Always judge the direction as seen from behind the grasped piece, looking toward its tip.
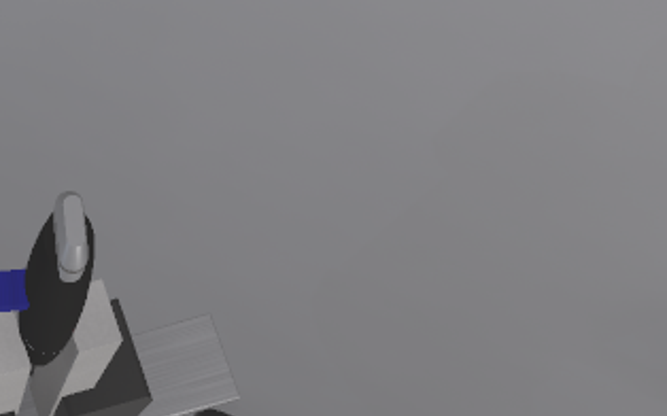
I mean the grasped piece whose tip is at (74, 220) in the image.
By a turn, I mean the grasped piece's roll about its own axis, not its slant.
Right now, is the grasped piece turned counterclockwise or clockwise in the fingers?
counterclockwise
